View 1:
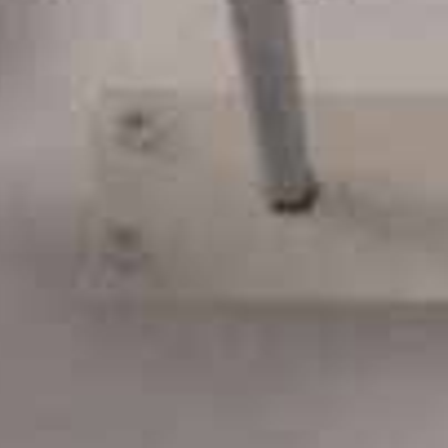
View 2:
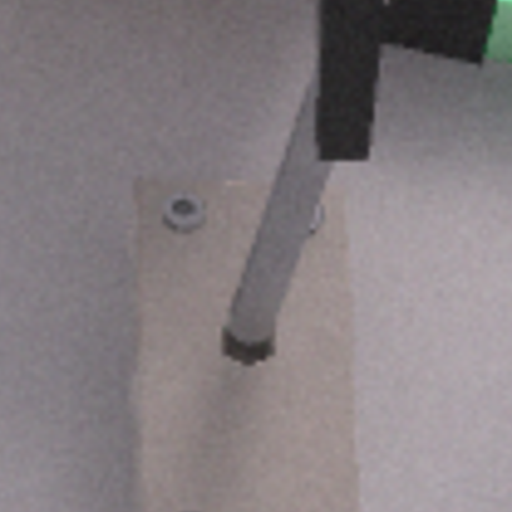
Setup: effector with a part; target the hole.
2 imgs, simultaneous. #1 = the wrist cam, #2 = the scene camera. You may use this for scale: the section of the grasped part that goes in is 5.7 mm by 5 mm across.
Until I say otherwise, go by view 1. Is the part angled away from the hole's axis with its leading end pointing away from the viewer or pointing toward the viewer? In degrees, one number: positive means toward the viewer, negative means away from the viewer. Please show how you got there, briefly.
Leading end at (285, 183)
30 mm back along its center line: (266, 50)
If it were straight, that would be at (265, 79)
The difference has a component of 28.7 px away from the viewer
At about 9.35 px/mm, that's 28.7 / 9.35 = 3.1 mm
Its upper end leans asin(3.1 / 30) = 6° that way, so its leading end points toward the viewer
=> 6
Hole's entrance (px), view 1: (292, 188)
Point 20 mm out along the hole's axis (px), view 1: (280, 124)
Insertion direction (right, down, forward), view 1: [-0.01, 0.41, 0.91]
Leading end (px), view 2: (248, 327)
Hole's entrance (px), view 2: (248, 341)
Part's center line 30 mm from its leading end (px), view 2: (299, 183)
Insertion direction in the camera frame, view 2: [0.03, 0.57, 0.82]
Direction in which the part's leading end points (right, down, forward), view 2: [-0.07, 0.57, 0.82]
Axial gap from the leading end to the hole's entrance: 2.0 mm
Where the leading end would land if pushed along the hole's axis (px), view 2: (246, 336)
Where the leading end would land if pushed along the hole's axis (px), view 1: (286, 189)
